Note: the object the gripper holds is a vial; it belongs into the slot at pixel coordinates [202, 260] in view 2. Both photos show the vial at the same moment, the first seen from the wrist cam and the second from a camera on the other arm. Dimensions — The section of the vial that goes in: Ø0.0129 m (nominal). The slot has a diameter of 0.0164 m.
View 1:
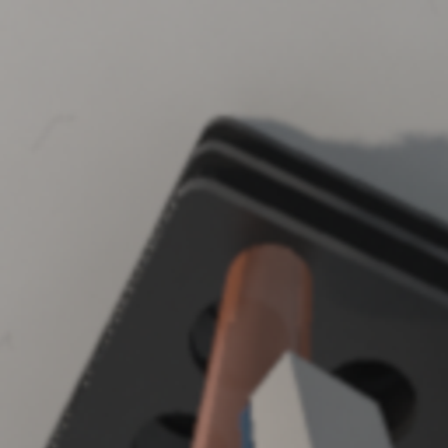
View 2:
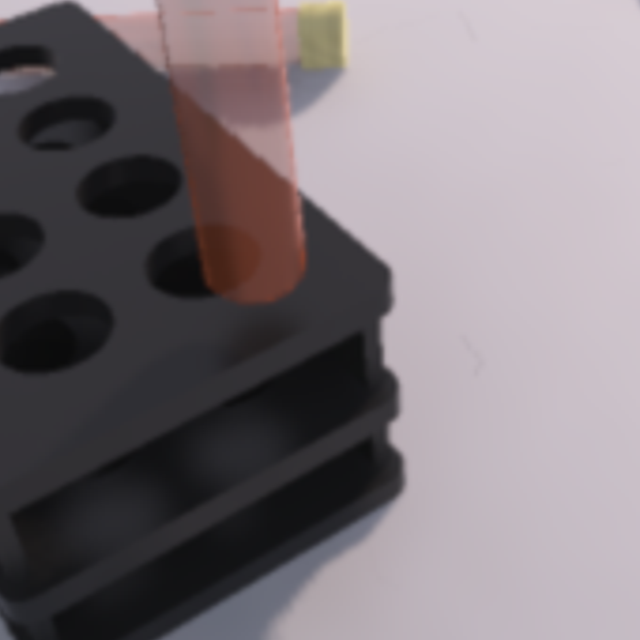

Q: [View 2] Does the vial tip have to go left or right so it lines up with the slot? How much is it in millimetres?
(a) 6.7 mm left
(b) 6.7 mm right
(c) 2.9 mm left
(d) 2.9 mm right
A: a
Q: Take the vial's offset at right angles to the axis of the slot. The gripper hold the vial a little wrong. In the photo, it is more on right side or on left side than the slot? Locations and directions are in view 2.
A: Right side
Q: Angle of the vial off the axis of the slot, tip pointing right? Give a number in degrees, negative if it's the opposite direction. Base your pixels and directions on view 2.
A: -1
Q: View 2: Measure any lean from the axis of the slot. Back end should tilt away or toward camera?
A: away
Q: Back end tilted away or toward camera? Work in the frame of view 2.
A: toward
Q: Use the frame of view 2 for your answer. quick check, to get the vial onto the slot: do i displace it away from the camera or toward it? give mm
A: away from the camera, 12.5 mm
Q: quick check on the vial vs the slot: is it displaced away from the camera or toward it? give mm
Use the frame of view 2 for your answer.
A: toward the camera, 12.5 mm
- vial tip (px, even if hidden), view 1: (269, 283)
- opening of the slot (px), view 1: (239, 343)
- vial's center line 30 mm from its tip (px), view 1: (260, 363)
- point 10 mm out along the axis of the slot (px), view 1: (234, 371)
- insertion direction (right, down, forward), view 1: [0.08, -0.24, 0.97]
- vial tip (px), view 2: (255, 272)
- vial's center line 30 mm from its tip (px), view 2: (227, 72)
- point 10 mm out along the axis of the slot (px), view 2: (191, 202)
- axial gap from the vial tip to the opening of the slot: 6.4 mm
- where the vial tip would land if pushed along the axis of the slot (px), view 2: (261, 309)
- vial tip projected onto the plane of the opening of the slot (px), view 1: (272, 267)
